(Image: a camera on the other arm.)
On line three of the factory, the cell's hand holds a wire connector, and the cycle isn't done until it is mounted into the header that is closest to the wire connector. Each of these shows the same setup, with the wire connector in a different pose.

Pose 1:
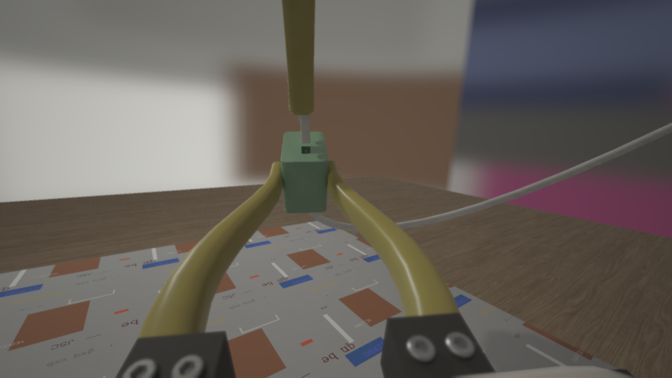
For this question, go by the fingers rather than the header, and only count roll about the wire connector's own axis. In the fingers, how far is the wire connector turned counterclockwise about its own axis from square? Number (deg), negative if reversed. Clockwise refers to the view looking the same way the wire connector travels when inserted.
0
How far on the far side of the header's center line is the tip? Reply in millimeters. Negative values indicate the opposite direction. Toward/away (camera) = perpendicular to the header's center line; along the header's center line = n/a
0.0
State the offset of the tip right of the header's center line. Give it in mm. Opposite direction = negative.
0.0
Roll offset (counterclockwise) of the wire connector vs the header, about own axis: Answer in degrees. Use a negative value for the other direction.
0
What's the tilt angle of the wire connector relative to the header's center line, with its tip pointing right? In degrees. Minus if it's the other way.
0
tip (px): (305, 140)
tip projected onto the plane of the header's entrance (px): (305, 149)

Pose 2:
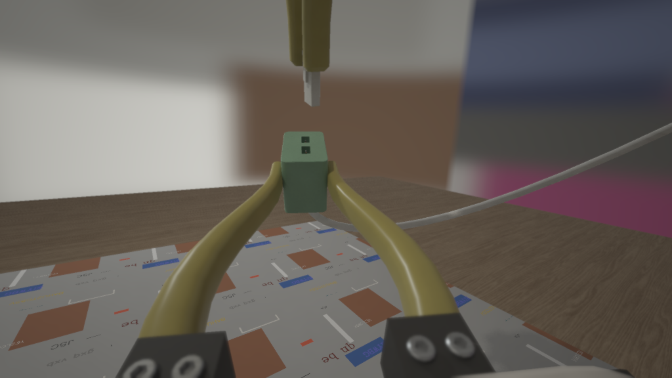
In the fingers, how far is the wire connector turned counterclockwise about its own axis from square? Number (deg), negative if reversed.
0
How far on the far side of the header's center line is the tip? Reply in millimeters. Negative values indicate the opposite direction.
0.0
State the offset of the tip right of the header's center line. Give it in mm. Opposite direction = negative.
+3.5
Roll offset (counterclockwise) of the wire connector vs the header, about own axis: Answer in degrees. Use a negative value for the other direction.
+21
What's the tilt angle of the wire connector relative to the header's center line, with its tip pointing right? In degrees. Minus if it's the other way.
0
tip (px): (312, 103)
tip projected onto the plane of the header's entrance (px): (312, 149)

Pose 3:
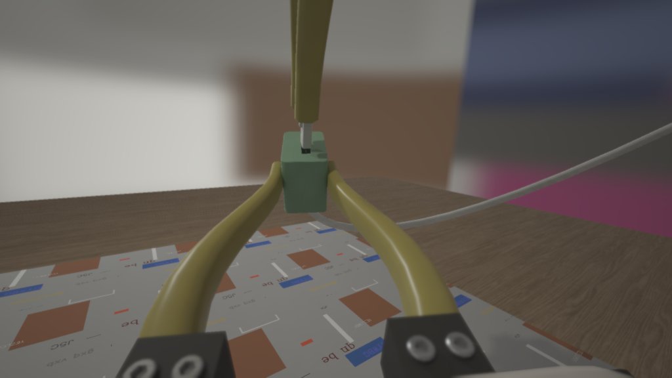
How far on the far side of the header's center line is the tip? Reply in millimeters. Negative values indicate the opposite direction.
+2.3
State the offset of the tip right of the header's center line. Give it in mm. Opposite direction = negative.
-0.1
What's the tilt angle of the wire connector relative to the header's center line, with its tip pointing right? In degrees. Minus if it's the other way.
-4
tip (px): (305, 144)
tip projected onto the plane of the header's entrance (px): (305, 148)

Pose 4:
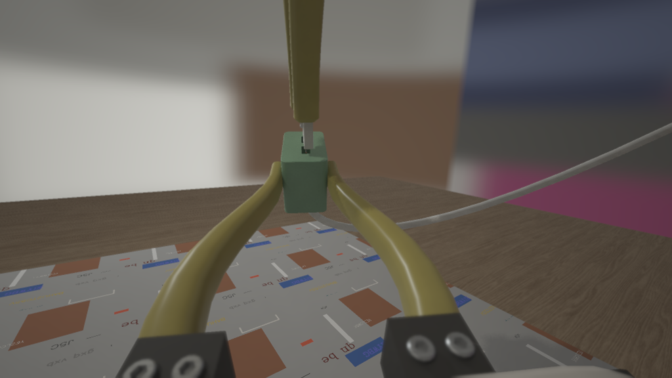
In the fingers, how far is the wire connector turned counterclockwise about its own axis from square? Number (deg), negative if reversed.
-3
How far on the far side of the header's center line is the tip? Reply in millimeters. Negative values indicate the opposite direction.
-3.1
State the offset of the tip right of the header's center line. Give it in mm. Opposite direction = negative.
+1.2
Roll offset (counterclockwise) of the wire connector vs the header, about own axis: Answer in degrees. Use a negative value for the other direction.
+3
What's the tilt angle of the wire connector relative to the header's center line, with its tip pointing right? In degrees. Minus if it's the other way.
+1
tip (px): (308, 144)
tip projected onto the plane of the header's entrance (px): (308, 152)

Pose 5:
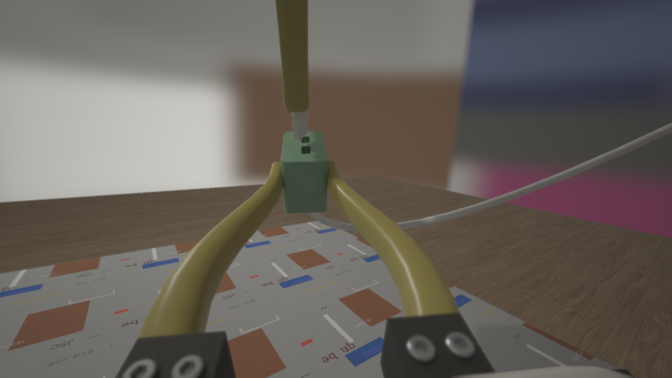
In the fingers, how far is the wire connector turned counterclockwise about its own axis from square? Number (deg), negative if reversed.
-29
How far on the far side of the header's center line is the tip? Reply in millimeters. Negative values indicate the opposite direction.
+3.7
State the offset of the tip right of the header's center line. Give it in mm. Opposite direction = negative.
-2.6
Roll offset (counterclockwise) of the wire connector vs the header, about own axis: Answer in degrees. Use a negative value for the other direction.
-29
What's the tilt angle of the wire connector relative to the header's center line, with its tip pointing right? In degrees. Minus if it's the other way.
-1
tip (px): (300, 135)
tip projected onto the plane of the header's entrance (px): (301, 147)

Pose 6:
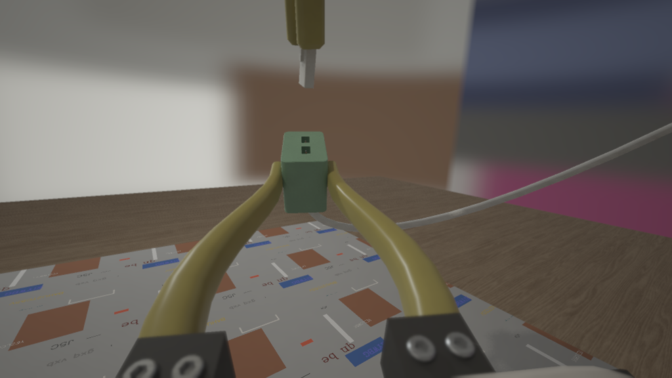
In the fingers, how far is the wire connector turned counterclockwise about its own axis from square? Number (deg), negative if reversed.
0
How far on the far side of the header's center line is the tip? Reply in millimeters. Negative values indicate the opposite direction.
-1.1
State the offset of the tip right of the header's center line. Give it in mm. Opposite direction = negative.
+0.8
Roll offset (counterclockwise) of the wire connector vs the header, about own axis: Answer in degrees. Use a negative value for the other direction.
+16
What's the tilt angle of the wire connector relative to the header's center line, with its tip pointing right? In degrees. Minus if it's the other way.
-5
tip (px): (306, 86)
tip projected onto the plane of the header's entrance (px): (307, 150)

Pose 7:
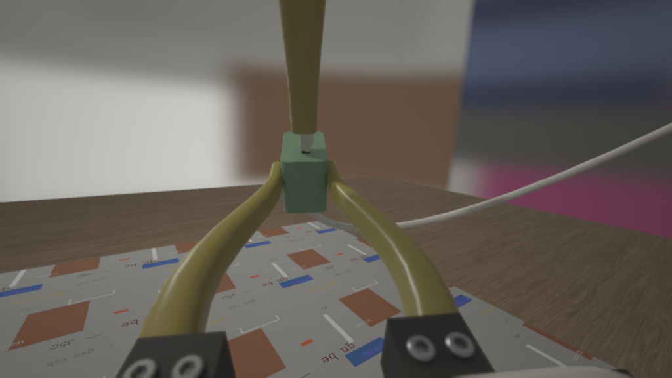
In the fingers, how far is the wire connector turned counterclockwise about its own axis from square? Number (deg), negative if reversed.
-18
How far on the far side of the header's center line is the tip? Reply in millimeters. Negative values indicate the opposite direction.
-2.8
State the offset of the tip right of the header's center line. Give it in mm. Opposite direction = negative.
+0.8
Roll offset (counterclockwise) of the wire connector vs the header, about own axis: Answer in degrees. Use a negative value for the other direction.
-18
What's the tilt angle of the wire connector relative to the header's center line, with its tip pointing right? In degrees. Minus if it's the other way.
-1
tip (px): (307, 145)
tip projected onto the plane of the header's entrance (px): (307, 152)

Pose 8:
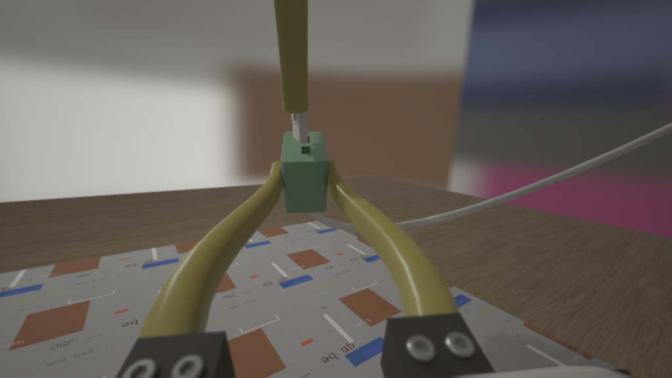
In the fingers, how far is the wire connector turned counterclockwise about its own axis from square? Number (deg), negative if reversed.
+23
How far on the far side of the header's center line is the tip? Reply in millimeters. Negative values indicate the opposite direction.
-3.0
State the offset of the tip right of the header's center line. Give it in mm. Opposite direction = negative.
-2.7
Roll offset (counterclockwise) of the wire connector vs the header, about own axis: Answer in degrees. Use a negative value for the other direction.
+23
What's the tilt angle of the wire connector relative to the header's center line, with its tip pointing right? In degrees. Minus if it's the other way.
0
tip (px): (300, 139)
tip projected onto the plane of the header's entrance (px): (300, 152)
